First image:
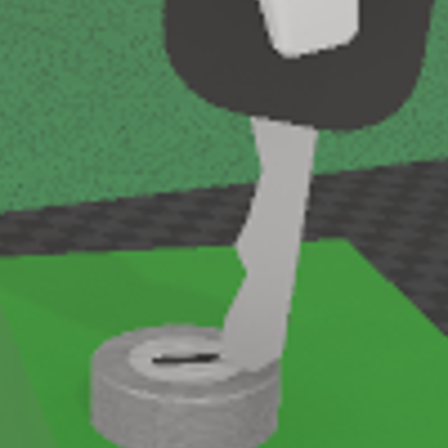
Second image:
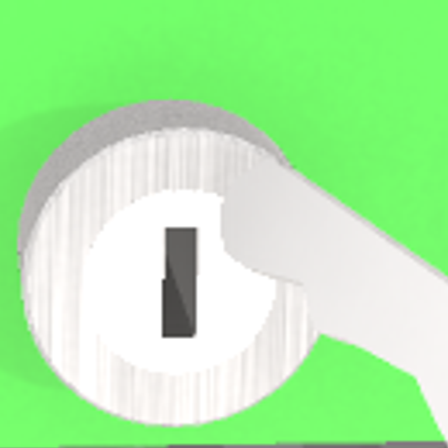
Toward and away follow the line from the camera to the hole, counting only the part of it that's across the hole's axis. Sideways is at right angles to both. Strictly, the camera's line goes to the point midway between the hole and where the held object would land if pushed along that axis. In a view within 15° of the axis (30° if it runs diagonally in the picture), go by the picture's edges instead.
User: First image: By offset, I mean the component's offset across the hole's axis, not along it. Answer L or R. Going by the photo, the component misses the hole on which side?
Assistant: R

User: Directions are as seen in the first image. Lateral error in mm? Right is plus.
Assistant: 7.2 mm

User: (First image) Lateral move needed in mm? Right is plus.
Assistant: -7.2 mm

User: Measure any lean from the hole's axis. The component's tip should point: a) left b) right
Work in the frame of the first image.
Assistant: b

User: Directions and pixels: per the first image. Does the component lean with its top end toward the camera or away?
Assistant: toward

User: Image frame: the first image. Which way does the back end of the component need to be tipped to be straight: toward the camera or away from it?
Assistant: The back end needs to be tipped away from the camera.

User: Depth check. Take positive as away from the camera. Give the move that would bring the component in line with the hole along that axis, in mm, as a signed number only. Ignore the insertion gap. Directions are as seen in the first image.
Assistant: +2.0

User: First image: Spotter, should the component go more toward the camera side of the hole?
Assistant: No

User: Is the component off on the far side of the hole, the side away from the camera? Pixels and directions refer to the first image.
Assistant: No

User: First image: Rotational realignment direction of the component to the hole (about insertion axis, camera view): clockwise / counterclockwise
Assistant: counterclockwise
